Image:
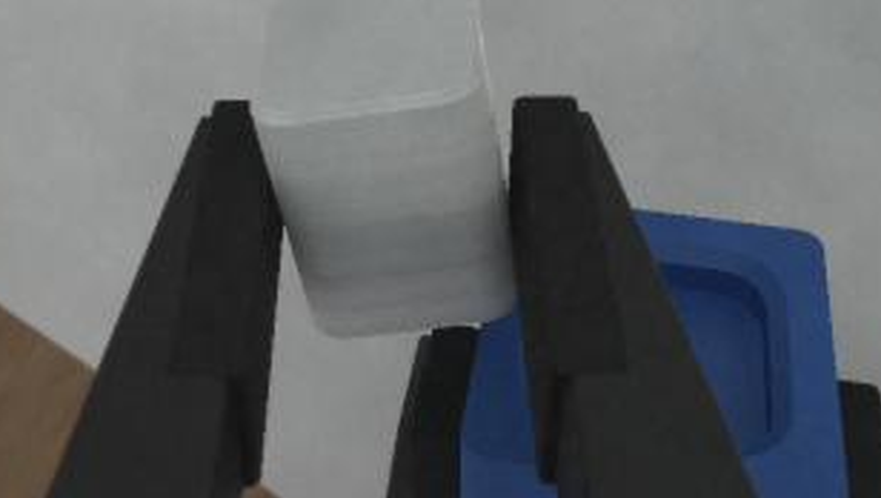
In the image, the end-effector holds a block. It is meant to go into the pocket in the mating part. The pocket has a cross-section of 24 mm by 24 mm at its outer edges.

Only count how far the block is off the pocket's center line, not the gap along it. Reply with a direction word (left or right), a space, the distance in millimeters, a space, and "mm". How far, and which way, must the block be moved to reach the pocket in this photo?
right 26.0 mm

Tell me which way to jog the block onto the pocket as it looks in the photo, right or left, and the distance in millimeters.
Right, 26.0 millimeters

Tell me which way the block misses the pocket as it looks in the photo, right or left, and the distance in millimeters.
Left, 26.0 millimeters

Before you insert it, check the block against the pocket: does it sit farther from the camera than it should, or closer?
Farther

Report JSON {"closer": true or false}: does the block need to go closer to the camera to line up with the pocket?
{"closer": true}

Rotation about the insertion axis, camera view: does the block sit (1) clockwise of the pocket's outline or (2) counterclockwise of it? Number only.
2

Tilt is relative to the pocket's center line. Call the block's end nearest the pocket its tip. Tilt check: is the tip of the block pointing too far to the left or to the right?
right

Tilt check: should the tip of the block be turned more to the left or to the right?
left

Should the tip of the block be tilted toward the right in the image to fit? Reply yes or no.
no
